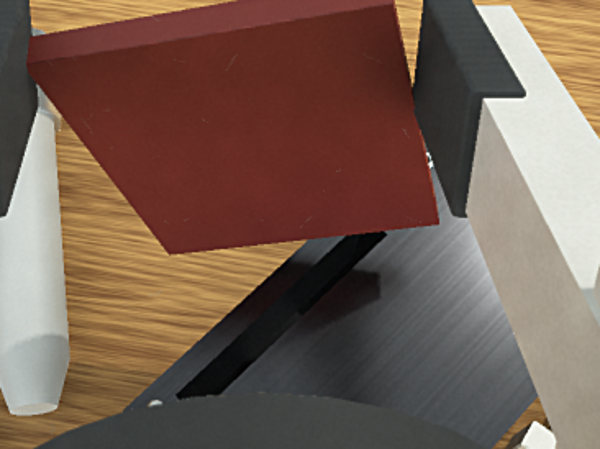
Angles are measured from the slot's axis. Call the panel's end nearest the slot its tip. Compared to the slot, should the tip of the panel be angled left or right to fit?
Left.
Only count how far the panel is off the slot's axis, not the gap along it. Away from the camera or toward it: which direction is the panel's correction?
Toward the camera.
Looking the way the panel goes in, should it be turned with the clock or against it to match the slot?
Against it
